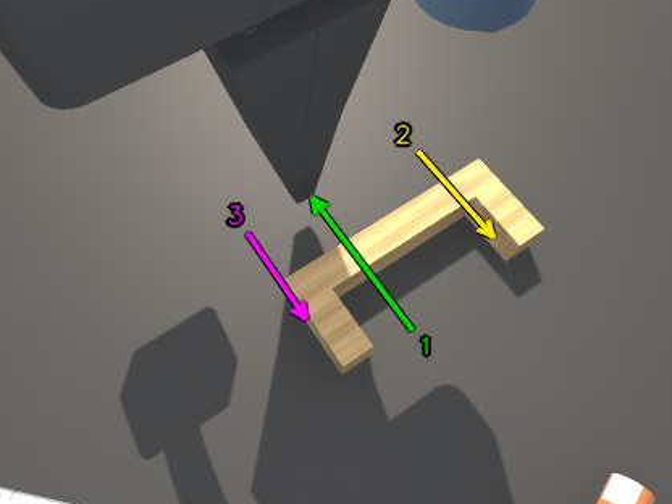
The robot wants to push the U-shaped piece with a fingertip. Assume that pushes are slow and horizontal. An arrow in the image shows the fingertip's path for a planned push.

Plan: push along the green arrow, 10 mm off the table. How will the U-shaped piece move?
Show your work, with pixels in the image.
The push goes from (411, 328) to (313, 199).
In the image, it goes mostly up.
The center of mass is at (404, 249).
The push's line passes left of the center of mass.
Pushing up, left of the center of mass, turns it clockwise.
Answer: It slides, and turns clockwise by about 40° (seen from above).
